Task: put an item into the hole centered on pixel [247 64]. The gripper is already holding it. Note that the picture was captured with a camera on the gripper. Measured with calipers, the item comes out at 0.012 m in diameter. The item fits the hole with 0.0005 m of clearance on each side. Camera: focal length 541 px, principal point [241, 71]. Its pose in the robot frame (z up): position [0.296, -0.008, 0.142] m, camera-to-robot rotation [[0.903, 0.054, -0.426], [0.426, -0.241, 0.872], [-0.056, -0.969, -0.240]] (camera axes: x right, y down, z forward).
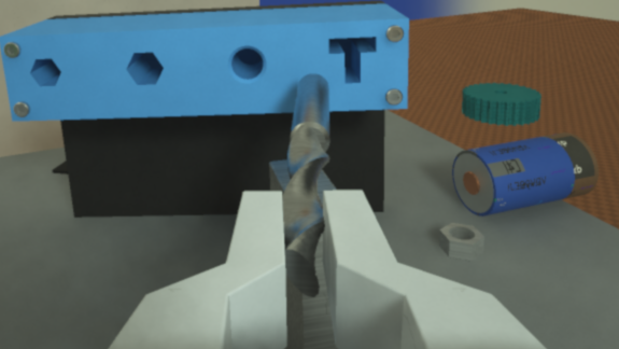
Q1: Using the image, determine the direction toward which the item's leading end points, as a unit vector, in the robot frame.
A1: [-0.28, 0.96, 0.06]
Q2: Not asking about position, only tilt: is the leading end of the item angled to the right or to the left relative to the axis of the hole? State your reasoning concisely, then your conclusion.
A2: Leading end at [313, 87]
50 mm back along its center line: [309, 142]
If it were straight, that would be at [324, 133]
The difference has a component of 14.0 px to the left
At about 3.38 px/mm, that's 14.0 / 3.38 = 4.1 mm
Its back end leans asin(4.1 / 50) = 5° that way, so its leading end points to the right
Answer: right
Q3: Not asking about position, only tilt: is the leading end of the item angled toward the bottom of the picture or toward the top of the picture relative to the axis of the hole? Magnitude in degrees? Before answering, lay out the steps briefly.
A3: Leading end at [313, 87]
50 mm back along its center line: [309, 142]
If it were straight, that would be at [324, 133]
The difference has a component of 10.1 px toward the bottom of the picture
At about 3.16 px/mm, that's 10.1 / 3.16 = 3.2 mm
Its back end leans asin(3.2 / 50) = 4° that way, so its leading end points toward the top of the picture
Answer: up, 4 degrees
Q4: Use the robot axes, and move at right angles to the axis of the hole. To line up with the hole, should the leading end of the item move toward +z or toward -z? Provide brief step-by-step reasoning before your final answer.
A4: Move to the right ≈ -26.1 mm, along [0.93, 0.37, -0.06]
Move toward the bottom of the picture ≈ -6.3 mm, along [-0.05, -0.02, -1.00]
z: -26.1 × -0.06 + -6.3 × -1.0 = 7.9 mm
Answer: +z
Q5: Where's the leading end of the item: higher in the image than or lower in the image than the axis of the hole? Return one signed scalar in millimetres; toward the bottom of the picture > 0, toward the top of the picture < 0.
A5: 6.3
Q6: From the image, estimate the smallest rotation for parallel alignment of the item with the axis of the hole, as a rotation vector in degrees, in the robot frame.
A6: [-3, -1, 5]
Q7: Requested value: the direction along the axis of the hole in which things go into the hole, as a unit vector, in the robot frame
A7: [-0.37, 0.93, 0.00]
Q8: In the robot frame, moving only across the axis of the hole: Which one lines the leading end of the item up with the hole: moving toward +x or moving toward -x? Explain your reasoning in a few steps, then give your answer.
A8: Move to the right ≈ -26.1 mm, along [0.93, 0.37, -0.06]
Move toward the bottom of the picture ≈ -6.3 mm, along [-0.05, -0.02, -1.00]
x: -26.1 × 0.93 + -6.3 × -0.05 = -24.0 mm
Answer: -x
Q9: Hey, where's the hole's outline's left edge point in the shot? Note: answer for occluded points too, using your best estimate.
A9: [231, 64]
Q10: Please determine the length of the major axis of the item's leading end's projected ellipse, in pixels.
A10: 25 px
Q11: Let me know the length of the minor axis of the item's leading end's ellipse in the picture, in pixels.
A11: 23 px
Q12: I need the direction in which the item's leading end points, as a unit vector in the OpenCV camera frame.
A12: [0.15, -0.30, 0.94]
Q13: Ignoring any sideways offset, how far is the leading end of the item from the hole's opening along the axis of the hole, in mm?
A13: Hard to tell when looking along the axis: roughly 0 to 14 mm. A side view would help.
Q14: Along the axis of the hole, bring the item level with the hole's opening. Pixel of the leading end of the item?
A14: [311, 81]
